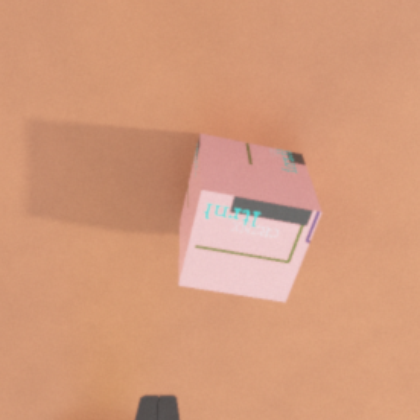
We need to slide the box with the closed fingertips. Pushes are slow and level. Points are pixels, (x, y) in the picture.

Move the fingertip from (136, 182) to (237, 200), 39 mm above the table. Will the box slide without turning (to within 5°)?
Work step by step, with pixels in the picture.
In the picture, it goes mostly right.
The center of mass is at (242, 217). Projected to the push's height, it's at (243, 223).
The push's line passes above the center of mass.
Pushing right, above the center of mass, turns it clockwise.
Answer: No
